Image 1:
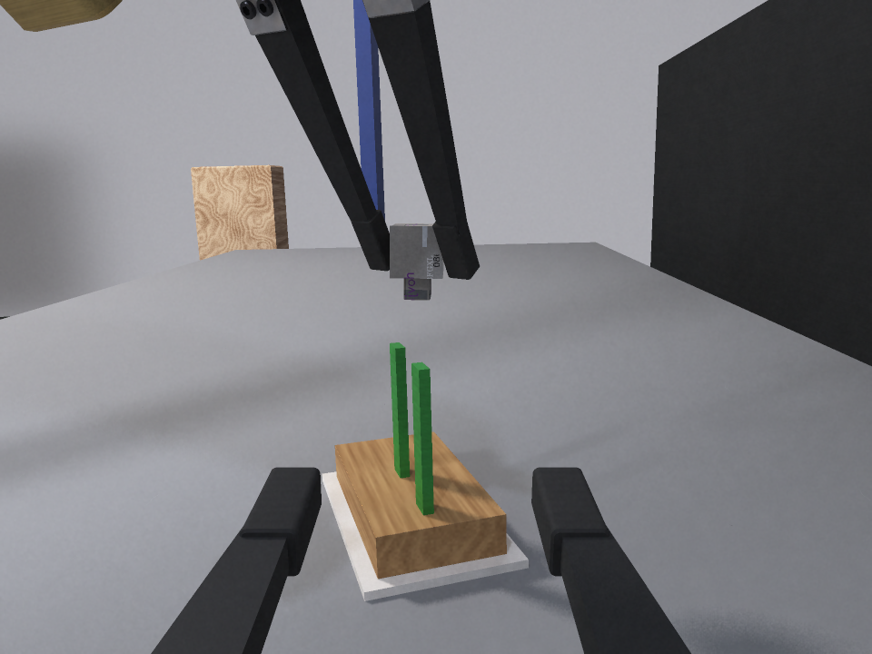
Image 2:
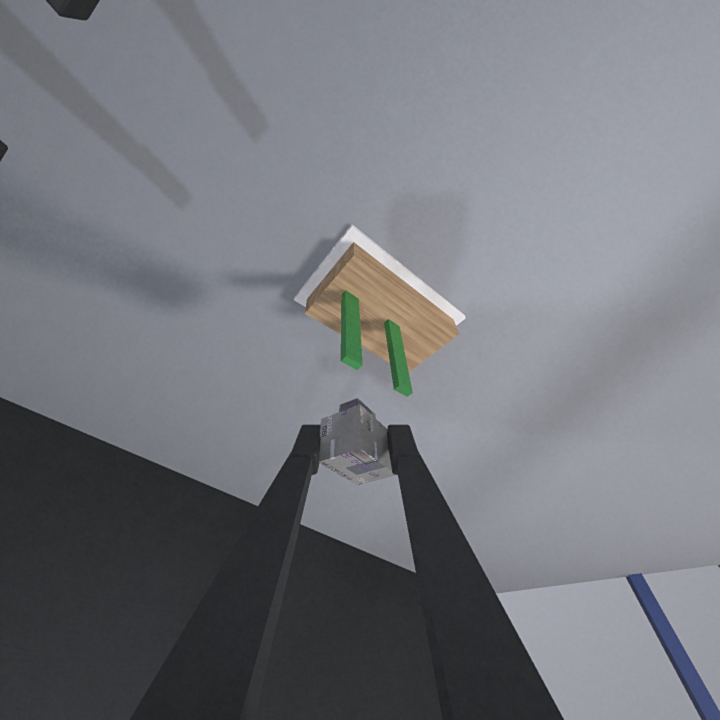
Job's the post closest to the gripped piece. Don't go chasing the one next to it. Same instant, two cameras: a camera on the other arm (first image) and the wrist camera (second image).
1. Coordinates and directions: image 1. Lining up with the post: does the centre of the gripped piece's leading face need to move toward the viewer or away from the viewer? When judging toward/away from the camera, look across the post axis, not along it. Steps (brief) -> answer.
Image 1: leading end at [417, 297], post at [420, 365]
Image 2: leading end at [357, 409], post at [351, 363]
Let g be the gap along the axis, d the offset away from image 1's camera, and s the offset to the right in image 1
s ≈ -0.2 mm
In image 1 it looks 28.4 mm out along the axis: 0.96 g + 0.26 d = 28.4
In image 2 it looks 2.4 mm across the axis (right is positive): 0.58 d - 0.82 s = 2.4
Solving: g = 28.5 mm, d = 3.9 mm
=> Toward
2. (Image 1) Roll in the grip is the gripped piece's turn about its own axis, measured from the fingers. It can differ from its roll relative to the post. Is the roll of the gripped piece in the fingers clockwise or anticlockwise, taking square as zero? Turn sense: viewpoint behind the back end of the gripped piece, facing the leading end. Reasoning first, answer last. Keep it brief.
Across its leading end, its midline runs from [405, 297] to [430, 297]
Square in the fingers, that would run from [407, 296] to [428, 298]
So it's rolled about 32° anticlockwise
=> Anticlockwise
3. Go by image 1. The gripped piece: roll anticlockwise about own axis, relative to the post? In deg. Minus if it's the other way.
-19
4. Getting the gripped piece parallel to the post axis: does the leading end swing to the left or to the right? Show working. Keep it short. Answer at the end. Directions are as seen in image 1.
Leading end at [417, 297]
20 mm back along its center line: [418, 248]
If it were straight, that would be at [416, 248]
The difference has a component of 1.7 px to the right
At about 2.46 px/mm, that's 1.7 / 2.46 = 0.7 mm
Its back end leans asin(0.7 / 20) = 2° that way, so its leading end points to the left
=> Right
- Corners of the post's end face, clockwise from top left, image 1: [411, 363], [422, 362], [430, 368], [418, 370]
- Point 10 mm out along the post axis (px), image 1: [419, 342]
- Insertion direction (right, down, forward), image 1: [0.02, 0.98, 0.21]
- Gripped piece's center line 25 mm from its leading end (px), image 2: [358, 458]
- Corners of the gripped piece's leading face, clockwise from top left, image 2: [338, 404], [357, 397], [376, 414], [358, 420]
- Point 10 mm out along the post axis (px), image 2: [352, 377]
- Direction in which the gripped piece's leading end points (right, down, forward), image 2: [-0.02, -0.73, 0.68]
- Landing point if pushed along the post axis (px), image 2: [356, 367]
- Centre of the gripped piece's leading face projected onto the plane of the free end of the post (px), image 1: [420, 363]
